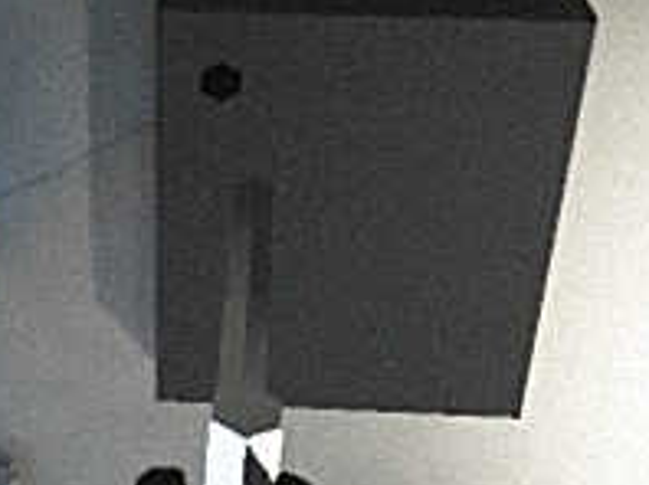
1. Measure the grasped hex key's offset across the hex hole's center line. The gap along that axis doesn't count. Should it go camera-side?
Yes.

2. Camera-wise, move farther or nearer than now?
Nearer

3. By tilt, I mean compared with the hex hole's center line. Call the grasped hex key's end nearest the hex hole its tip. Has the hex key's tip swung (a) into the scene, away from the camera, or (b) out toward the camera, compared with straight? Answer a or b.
a

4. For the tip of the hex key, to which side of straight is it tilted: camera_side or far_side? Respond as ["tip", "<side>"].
["tip", "far_side"]

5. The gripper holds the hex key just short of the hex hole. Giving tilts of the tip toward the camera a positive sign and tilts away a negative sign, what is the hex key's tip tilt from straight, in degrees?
-7°

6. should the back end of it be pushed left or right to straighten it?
right

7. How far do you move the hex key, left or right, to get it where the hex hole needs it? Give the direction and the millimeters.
3.2 mm left

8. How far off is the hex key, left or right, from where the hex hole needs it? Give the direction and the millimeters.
3.2 mm right

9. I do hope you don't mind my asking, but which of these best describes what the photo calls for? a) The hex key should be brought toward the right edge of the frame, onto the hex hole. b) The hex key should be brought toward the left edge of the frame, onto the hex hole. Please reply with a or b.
b
